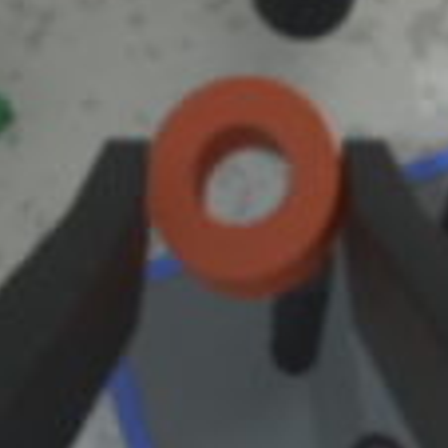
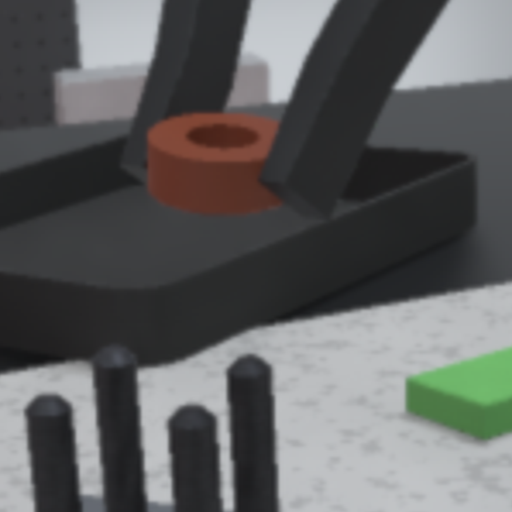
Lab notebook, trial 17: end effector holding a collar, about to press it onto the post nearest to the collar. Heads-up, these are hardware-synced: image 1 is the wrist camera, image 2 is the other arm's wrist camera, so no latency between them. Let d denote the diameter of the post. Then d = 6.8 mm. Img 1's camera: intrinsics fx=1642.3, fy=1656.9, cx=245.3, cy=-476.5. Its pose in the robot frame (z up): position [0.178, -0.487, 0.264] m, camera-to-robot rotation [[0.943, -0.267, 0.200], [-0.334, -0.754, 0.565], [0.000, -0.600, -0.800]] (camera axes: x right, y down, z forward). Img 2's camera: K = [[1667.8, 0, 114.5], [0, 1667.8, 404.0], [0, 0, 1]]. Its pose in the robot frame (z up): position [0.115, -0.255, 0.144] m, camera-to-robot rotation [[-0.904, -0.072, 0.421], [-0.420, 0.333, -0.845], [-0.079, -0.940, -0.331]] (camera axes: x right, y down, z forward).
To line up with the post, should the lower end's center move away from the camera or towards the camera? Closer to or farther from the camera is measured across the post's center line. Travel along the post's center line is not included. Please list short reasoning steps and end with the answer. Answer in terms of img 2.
Img 2: lower end at (220, 188), post at (191, 408)
Img 1: lower end at (251, 197), post at (305, 256)
Let g be the gap along the axis, d the offset away from img 2's camera, and s the offset to the right in img 2
s ≈ 5.6 mm
In img 2 it looks 27.2 mm out along the axis: 0.94 g + 0.34 d = 27.2
In img 1 it looks -5.8 mm across the axis (right is positive): 0.78 d - 0.63 s = -5.8
Solving: g = 30.0 mm, d = -2.9 mm
=> Away

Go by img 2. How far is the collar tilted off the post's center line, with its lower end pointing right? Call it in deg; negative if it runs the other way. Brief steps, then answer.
Lower end at (220, 188)
10 mm back along its center line: (223, 112)
If it were straight, that would be at (216, 109)
The difference has a component of 6.8 px right
At about 8.15 px/mm, that's 6.8 / 8.15 = 0.8 mm
Its top leans asin(0.8 / 10) = 5° that way, so its lower end points left
=> -5

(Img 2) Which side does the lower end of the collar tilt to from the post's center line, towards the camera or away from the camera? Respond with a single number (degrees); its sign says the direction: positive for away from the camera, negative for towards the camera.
9

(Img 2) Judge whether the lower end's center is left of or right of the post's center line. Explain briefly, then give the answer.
Lower end at (220, 188), post at (191, 408)
Gap along the axis ≈ 30.0 mm
Pushed straight on, it lands at (234, 413)
Its miss has a component of 42.4 px right
Scale that way ≈ 7.57 px/mm
Offset = 42.4 / 7.57 = 5.6 mm
=> Right
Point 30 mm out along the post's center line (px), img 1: (314, 179)
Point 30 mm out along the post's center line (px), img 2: (176, 186)
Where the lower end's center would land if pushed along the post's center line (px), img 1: (250, 272)

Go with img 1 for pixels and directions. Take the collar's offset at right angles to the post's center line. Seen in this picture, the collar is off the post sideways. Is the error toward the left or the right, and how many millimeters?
Toward the left, 6.1 mm

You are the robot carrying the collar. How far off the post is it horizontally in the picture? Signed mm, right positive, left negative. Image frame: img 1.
-6.1 mm
